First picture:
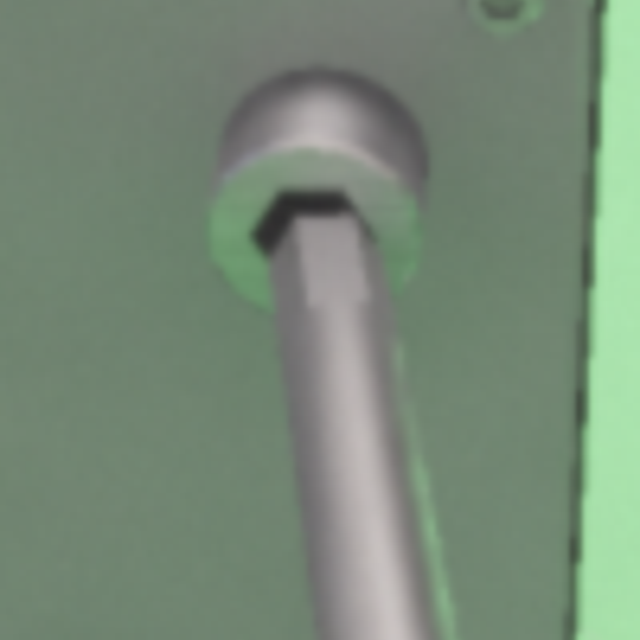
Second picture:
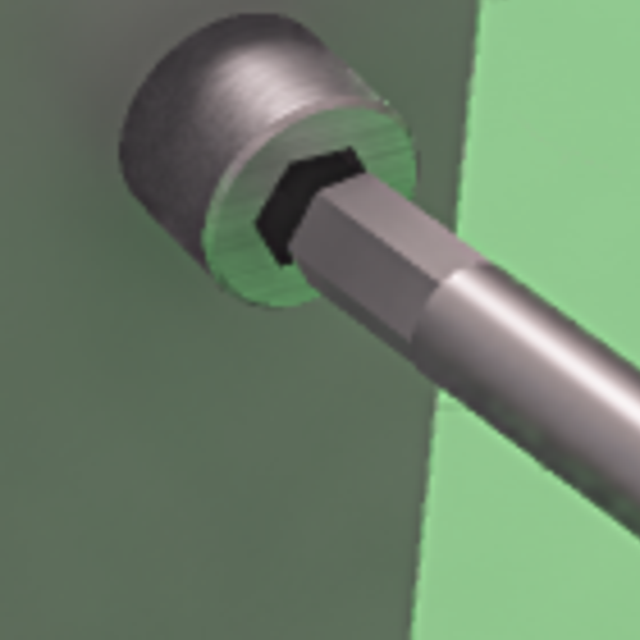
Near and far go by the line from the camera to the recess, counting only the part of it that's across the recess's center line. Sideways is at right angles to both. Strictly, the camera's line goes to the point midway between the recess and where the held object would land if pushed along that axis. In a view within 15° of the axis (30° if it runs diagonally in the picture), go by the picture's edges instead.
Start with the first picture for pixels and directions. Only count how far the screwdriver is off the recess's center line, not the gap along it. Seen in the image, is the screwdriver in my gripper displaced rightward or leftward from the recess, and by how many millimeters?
Rightward, 0.9 mm
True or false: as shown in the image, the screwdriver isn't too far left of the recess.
True
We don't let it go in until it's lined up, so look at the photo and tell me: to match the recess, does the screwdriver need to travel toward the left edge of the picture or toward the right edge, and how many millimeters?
Toward the left edge, 0.9 mm
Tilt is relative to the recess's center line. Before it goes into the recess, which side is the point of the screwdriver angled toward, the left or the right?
It's angled toward the left.
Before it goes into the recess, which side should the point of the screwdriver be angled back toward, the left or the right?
It should be angled back toward the right.
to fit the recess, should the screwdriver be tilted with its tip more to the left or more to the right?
right
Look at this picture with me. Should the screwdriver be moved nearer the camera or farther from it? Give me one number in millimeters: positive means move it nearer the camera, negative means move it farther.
+0.8 mm
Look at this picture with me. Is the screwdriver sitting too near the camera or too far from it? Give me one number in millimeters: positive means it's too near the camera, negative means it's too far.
-0.8 mm
